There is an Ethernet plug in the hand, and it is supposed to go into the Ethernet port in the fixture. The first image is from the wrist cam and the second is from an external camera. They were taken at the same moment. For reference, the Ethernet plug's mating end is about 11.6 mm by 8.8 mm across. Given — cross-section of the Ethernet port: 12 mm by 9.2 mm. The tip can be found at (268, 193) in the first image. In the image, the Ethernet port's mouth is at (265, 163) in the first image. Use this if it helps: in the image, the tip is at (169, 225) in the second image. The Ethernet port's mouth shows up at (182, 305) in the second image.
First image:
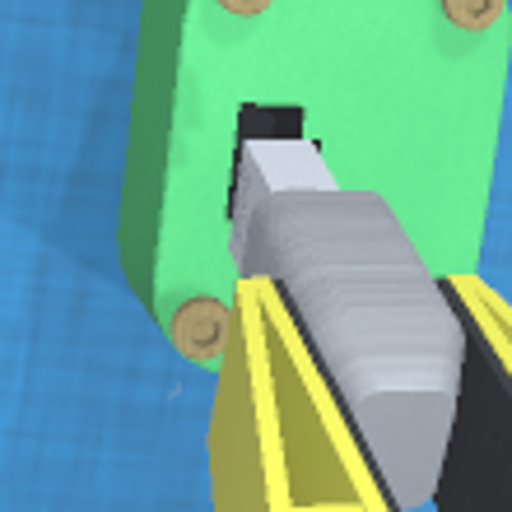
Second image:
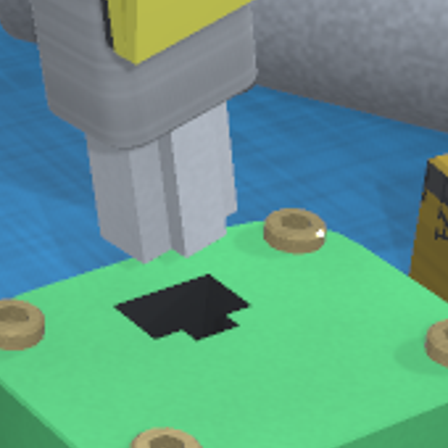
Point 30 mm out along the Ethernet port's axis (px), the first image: (369, 258)
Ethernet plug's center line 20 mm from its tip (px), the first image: (323, 303)
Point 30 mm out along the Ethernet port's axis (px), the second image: (209, 25)
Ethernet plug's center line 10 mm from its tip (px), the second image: (158, 139)
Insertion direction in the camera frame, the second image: [-0.04, 0.84, 0.54]
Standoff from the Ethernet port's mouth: 8.2 mm
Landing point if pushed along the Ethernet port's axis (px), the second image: (162, 297)
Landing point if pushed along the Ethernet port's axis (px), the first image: (243, 169)

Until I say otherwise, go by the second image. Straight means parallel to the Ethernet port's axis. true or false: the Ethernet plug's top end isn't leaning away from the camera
true

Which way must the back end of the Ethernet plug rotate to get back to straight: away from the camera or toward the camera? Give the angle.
Away from the camera, 6°

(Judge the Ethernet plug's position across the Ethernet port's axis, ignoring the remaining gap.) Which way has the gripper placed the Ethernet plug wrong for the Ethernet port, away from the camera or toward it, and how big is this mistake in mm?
Away from the camera, 1.2 mm.

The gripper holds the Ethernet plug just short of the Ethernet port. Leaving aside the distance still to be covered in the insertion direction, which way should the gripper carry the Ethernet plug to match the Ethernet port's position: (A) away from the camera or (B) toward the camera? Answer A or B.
B

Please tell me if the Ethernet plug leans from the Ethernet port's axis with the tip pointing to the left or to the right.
Right

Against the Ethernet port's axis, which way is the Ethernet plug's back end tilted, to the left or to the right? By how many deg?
Left, 10°

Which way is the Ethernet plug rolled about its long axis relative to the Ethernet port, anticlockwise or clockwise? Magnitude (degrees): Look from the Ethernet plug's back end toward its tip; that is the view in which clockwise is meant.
Anticlockwise, 3°

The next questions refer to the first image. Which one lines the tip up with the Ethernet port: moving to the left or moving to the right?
Right

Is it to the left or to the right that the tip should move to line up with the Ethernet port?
Right
